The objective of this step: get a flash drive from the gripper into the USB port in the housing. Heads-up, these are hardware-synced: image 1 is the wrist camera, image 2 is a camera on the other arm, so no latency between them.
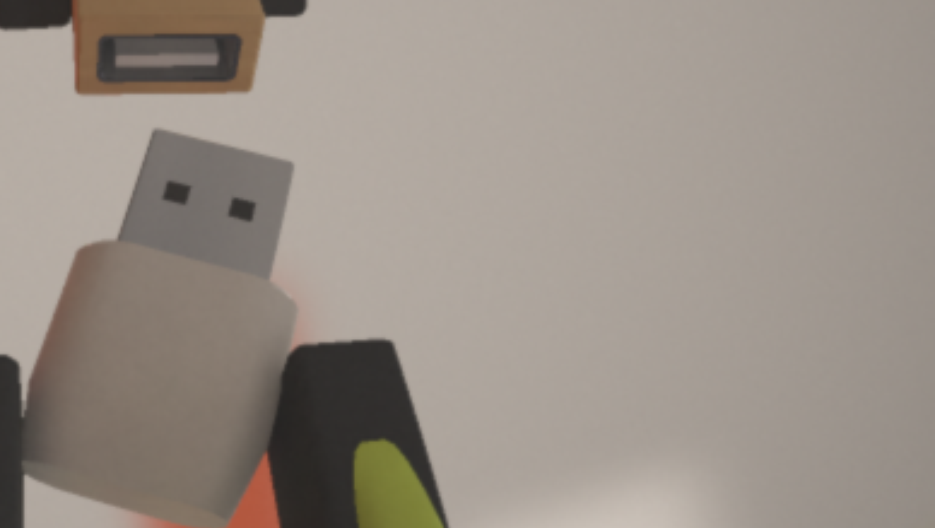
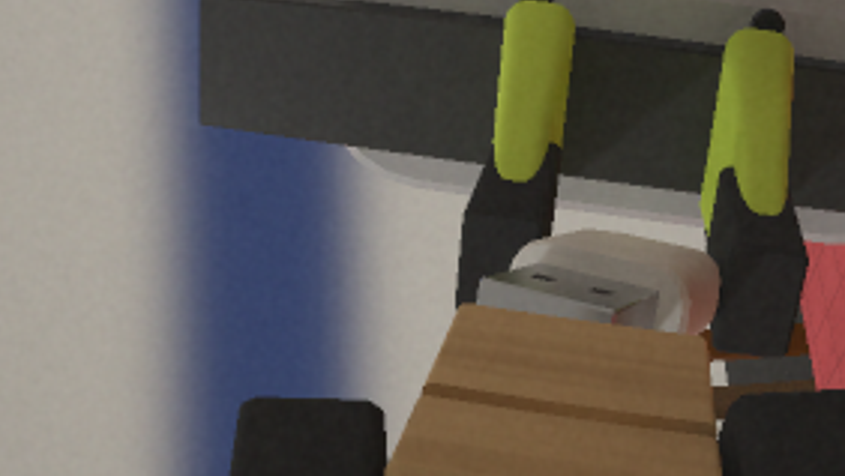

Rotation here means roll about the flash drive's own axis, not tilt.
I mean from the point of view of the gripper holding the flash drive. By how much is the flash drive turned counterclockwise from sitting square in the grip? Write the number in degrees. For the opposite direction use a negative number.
2

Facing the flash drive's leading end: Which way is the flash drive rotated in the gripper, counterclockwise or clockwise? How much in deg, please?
2° clockwise
